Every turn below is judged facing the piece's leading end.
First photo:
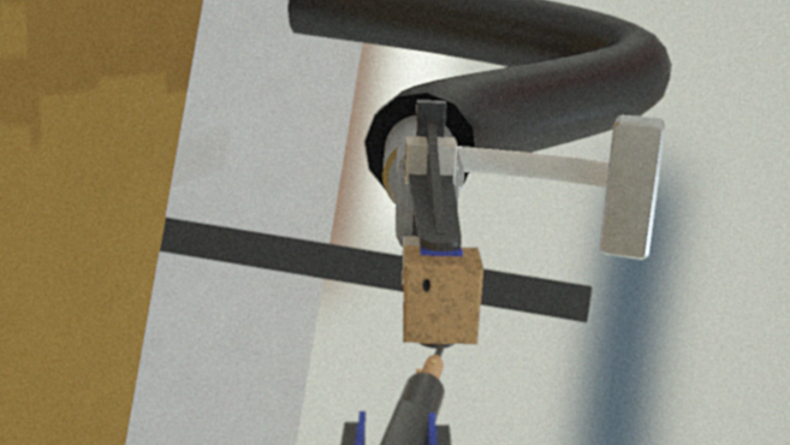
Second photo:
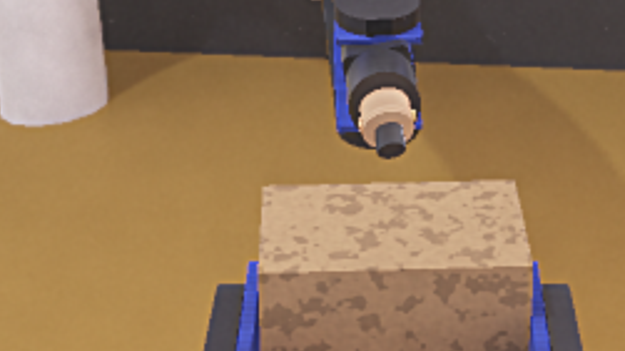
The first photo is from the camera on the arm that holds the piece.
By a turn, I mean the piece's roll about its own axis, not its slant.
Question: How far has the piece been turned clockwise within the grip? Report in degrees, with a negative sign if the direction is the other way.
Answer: -11
